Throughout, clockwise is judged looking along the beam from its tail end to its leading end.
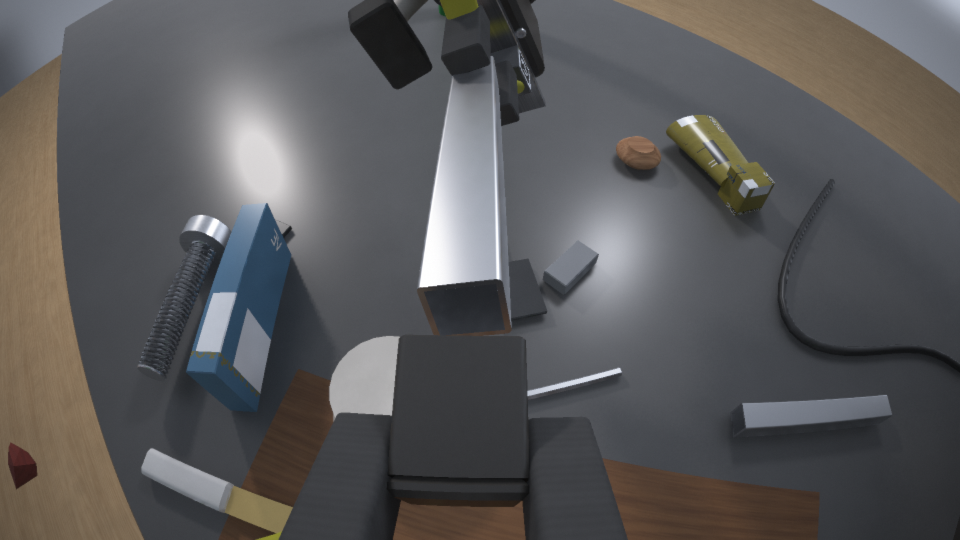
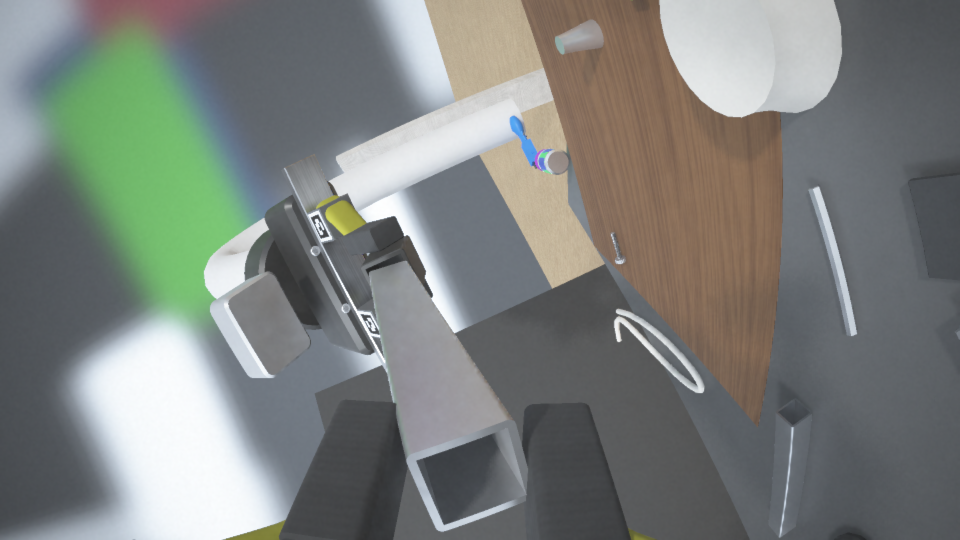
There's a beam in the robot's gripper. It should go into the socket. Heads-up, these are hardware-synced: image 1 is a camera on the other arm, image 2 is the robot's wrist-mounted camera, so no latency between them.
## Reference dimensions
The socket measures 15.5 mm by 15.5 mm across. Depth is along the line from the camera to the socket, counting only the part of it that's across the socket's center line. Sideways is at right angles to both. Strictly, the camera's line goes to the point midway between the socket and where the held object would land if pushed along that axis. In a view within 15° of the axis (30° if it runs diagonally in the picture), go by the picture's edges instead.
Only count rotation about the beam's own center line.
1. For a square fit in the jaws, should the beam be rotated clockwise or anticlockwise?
clockwise
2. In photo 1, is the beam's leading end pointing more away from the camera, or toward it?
toward
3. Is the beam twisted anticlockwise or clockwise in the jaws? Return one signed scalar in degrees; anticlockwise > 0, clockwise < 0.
15
